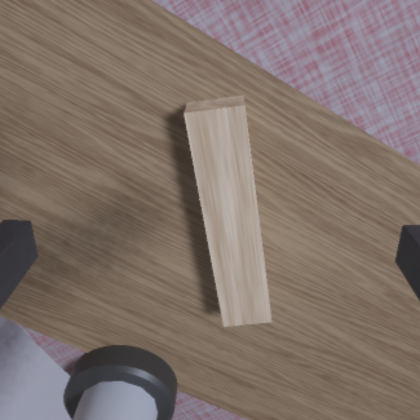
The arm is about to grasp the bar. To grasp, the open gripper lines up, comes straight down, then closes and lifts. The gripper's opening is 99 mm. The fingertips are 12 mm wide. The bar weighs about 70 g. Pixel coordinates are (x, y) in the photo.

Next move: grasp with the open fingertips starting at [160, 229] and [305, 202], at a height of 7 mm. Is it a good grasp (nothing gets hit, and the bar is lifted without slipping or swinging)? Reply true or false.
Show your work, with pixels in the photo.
Way in: clear.
The fingers overlap it by 14 mm from their tips.
Width at the pads: 34 mm
Once gripped, the pads press on it about 5° from head-on.
Weight: about 70 g
Center of mass: [232, 220], 1 mm horizontally from the middle of where it's gripped
The pads can hold that.
Answer: true
